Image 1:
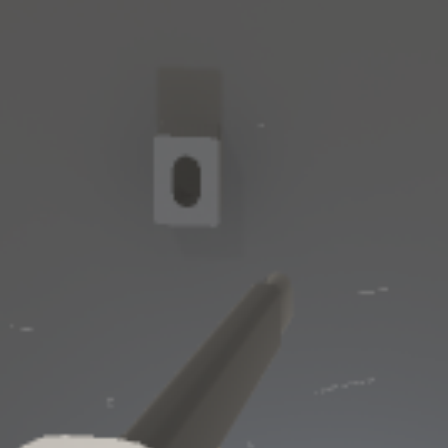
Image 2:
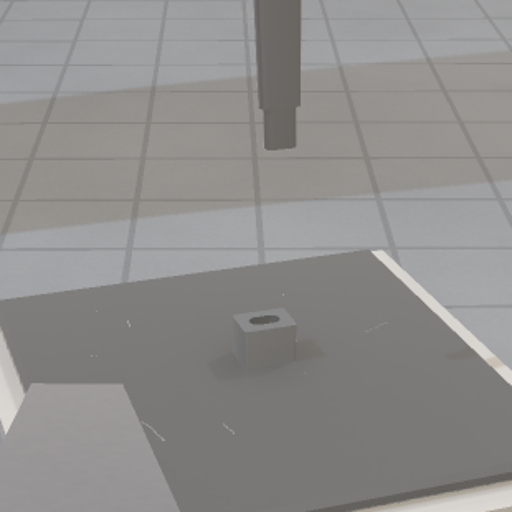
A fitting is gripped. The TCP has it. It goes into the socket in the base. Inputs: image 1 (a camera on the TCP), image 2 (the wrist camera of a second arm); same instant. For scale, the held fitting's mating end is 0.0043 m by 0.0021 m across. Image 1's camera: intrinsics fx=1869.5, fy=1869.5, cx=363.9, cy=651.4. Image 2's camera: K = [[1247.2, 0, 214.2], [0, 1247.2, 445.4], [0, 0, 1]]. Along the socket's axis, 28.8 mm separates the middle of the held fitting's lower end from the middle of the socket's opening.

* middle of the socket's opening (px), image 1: (186, 181)
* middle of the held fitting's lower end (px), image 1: (278, 299)
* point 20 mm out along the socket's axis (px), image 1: (167, 241)
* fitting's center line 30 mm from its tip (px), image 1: (184, 429)
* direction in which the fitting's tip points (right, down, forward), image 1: [0.16, -0.44, 0.88]
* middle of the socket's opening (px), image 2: (264, 319)
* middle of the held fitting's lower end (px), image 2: (280, 147)
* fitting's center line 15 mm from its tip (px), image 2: (277, 22)
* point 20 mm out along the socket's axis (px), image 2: (267, 187)
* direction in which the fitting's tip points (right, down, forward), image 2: [0.04, 0.92, 0.40]
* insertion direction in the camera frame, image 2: [0.00, 0.84, 0.54]
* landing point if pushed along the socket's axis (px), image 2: (275, 350)
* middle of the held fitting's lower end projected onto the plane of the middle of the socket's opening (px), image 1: (289, 205)

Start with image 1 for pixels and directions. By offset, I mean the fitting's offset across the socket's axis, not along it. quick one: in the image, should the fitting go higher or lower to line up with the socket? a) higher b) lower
a

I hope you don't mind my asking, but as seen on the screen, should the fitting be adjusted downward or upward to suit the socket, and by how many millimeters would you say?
Upward, 2 mm

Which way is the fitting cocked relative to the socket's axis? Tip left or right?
right

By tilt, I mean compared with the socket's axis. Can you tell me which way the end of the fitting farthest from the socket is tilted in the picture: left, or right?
Left
